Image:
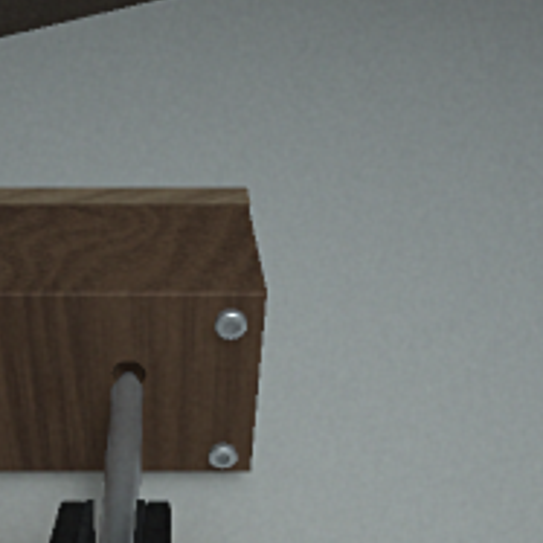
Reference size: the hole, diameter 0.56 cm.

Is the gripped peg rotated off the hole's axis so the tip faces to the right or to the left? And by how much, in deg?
0°
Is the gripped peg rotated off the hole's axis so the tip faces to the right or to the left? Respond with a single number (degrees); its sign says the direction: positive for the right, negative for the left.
0
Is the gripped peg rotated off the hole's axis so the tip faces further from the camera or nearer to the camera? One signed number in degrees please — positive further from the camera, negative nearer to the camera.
0
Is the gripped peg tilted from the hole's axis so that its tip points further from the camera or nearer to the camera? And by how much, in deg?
0°
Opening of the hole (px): (129, 373)
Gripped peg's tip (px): (128, 378)
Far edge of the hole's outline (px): (128, 386)
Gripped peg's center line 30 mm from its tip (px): (119, 531)
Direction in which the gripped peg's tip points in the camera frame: [0.00, -0.53, 0.85]
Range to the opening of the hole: 12.2 cm
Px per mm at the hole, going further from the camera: 4.6
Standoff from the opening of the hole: 1.2 mm
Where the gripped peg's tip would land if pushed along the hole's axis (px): (128, 373)
